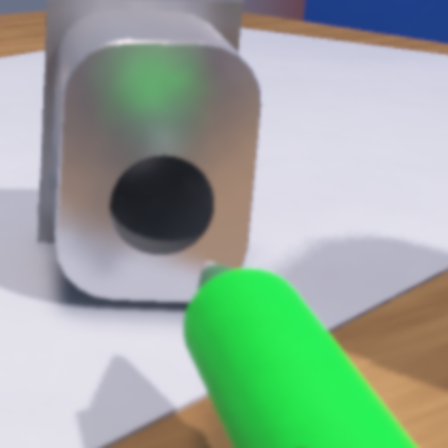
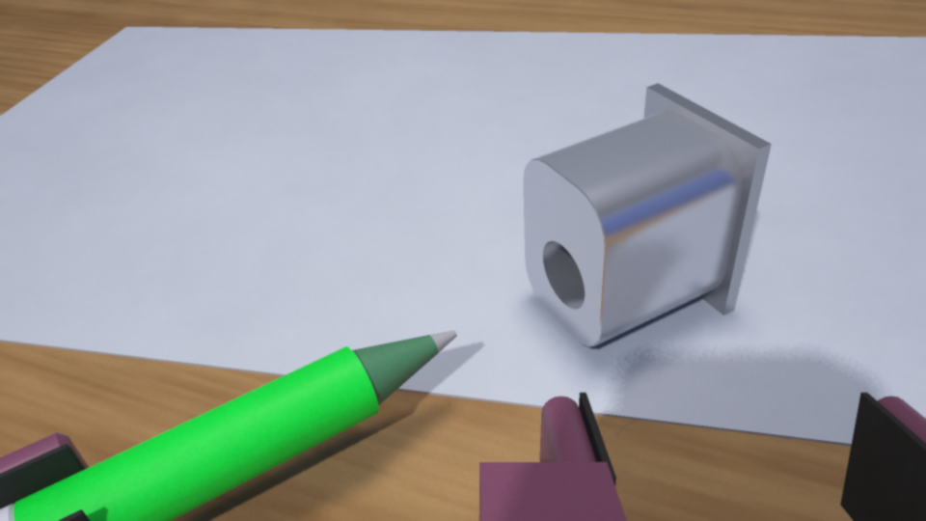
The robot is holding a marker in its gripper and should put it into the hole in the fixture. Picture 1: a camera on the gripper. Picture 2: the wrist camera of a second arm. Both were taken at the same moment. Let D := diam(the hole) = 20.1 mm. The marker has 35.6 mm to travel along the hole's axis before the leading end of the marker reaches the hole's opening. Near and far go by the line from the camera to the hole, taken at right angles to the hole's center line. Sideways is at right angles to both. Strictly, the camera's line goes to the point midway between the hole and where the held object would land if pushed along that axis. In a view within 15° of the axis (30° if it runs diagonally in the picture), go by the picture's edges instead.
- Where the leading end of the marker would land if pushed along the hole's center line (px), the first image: [181, 206]

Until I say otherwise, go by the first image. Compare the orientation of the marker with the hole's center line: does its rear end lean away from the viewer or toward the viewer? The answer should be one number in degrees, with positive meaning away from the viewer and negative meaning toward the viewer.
2

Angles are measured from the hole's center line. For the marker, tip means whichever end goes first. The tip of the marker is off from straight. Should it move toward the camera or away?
away
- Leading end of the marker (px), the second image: [455, 333]
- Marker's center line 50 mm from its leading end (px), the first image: [285, 393]
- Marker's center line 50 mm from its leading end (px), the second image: [270, 425]

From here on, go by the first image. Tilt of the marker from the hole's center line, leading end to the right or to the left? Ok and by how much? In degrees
Left, 3 degrees
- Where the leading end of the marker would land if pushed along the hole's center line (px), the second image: [571, 282]
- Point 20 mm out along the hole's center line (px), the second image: [500, 302]

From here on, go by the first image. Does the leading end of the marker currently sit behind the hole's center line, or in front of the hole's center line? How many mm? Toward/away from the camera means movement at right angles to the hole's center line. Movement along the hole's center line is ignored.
Behind, 1.6 mm

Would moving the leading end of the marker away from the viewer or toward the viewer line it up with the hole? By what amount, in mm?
Toward, 1.6 mm
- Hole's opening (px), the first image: [161, 205]
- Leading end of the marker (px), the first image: [207, 266]
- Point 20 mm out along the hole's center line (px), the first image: [173, 237]
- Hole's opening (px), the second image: [563, 275]
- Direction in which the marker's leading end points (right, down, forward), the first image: [0.00, -0.30, 0.95]
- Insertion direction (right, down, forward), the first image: [0.06, -0.30, 0.95]

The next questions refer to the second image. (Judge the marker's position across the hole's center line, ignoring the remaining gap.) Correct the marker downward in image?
No

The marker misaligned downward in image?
Yes
